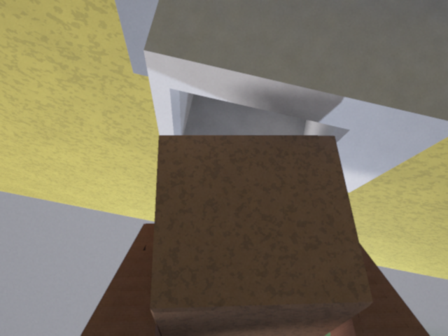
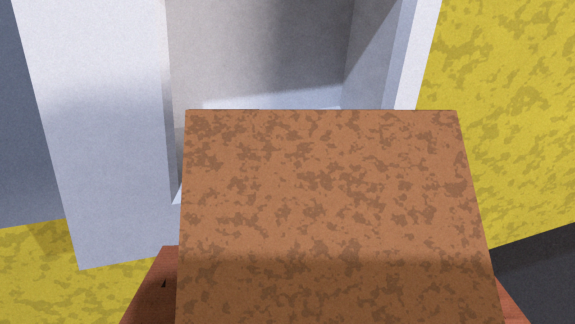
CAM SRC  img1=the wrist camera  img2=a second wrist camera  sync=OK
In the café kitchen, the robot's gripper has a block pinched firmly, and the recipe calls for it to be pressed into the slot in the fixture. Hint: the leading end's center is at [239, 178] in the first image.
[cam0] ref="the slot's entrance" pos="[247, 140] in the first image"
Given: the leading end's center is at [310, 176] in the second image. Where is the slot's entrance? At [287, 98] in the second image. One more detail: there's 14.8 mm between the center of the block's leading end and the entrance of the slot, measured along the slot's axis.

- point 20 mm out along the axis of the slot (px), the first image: [235, 200]
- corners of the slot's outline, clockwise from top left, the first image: [177, 93], [340, 130], [297, 173], [180, 147]
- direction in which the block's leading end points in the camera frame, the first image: [-0.05, -0.85, 0.52]
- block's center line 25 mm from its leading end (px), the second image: [319, 304]
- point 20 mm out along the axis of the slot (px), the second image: [320, 165]
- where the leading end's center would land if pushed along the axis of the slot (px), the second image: [287, 127]
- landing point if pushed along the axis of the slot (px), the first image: [249, 131]

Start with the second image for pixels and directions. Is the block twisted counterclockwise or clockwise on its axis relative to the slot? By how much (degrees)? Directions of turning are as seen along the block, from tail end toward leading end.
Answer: counterclockwise, 3°

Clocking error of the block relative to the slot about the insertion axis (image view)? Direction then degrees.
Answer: CCW 3 deg

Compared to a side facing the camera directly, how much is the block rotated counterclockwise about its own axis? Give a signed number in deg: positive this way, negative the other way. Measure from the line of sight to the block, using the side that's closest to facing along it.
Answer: -8

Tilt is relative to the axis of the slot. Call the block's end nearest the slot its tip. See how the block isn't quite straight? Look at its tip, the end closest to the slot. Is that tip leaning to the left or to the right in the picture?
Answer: Right

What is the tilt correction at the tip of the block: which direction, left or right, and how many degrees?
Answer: Left, 18°

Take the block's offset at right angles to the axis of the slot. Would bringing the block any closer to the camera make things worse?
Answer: No

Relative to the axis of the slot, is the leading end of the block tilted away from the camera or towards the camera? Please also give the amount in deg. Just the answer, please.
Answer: towards, 10°

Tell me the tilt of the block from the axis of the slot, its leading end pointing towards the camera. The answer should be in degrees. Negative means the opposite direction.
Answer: 10

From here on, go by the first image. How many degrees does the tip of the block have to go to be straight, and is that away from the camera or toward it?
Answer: 16°, toward the camera
